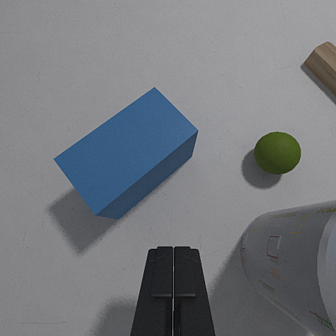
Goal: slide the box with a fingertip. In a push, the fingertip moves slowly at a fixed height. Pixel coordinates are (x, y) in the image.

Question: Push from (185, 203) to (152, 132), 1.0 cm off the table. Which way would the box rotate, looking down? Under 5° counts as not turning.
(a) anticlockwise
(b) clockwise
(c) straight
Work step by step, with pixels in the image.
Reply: In the image, it goes mostly up.
The center of mass is at (135, 157). Projected to the push's height, it's at (139, 164).
The push's line passes right of the center of mass.
Pushing up, right of the center of mass, turns it counterclockwise.
Answer: a
